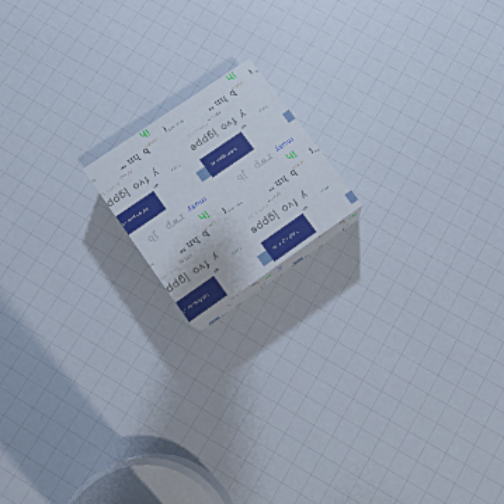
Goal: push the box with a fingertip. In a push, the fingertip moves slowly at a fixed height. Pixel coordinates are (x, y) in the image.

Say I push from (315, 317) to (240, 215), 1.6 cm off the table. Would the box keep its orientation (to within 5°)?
Yes.
